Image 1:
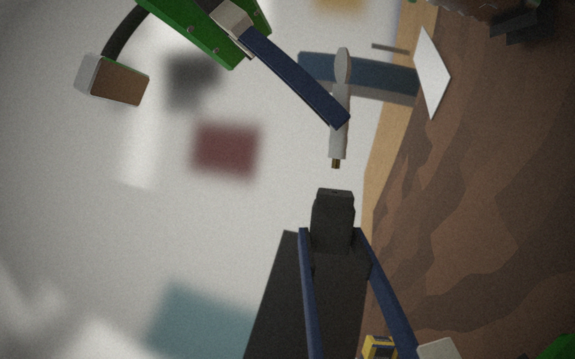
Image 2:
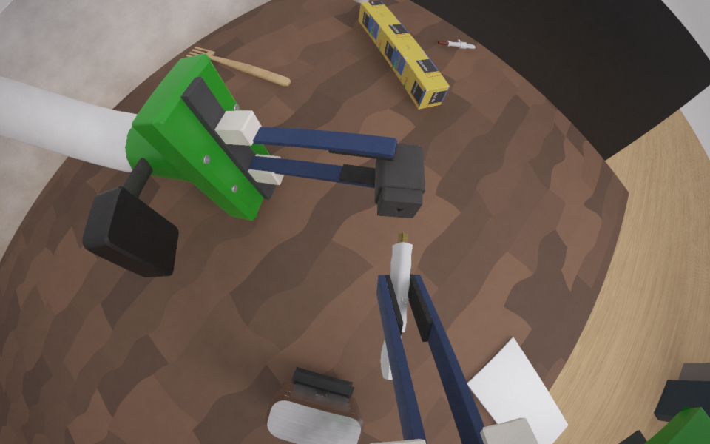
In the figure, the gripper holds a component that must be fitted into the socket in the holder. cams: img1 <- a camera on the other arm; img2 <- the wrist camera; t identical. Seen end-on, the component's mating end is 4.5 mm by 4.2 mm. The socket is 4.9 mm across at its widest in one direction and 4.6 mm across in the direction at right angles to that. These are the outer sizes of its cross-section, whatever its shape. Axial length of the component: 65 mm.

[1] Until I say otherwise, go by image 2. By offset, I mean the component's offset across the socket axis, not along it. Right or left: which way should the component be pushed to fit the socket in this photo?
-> It should be pushed to the left.
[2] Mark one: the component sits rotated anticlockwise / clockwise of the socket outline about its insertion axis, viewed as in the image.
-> clockwise
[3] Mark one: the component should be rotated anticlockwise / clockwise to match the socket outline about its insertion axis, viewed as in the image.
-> anticlockwise
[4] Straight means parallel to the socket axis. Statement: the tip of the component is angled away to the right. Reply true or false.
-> true
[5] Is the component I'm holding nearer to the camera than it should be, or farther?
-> It's nearer than it should be.
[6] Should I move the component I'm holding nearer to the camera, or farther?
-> I should move it farther.
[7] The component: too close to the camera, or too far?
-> Too close
